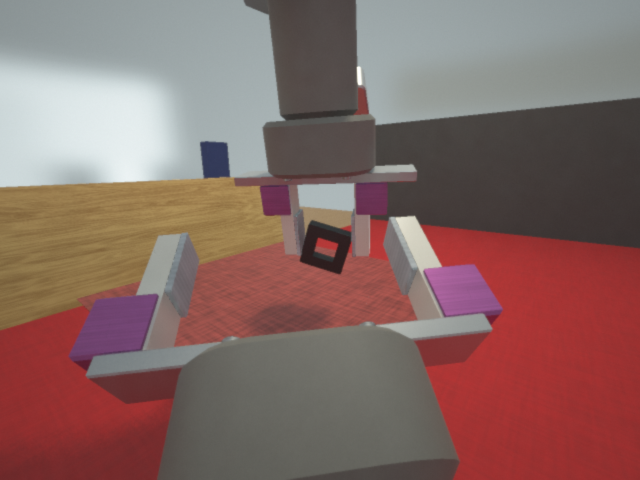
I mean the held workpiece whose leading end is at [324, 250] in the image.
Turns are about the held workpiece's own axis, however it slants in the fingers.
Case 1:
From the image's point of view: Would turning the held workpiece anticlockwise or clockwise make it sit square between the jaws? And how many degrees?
18° anticlockwise
